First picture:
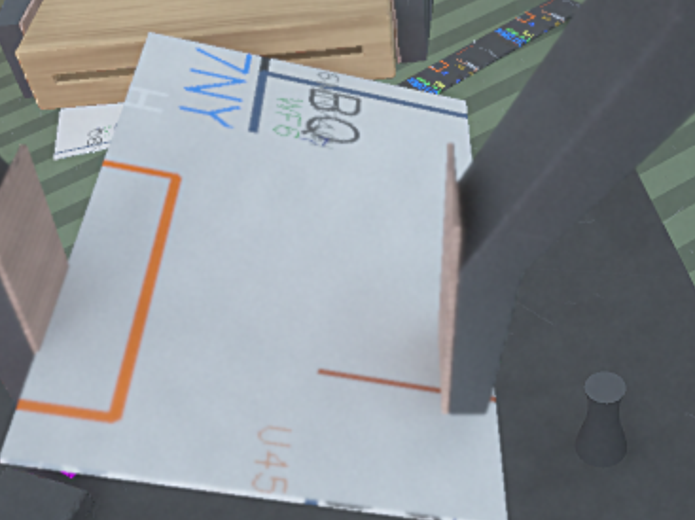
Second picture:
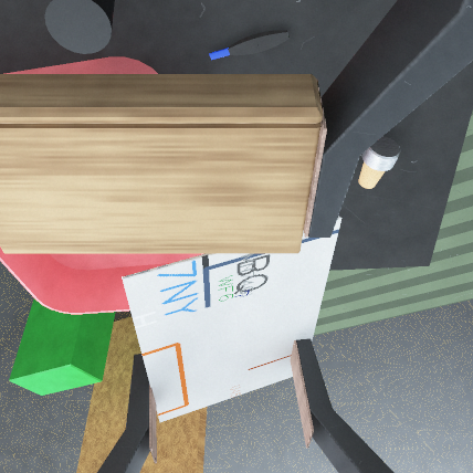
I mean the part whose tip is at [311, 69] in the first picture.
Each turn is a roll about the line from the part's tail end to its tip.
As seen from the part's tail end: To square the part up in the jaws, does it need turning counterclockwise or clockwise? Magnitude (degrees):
14° counterclockwise

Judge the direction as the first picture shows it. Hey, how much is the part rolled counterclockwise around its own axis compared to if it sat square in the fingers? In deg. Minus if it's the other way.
-14

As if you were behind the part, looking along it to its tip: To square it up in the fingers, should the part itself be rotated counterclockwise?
Yes

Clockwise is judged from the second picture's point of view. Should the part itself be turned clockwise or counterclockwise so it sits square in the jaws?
Clockwise
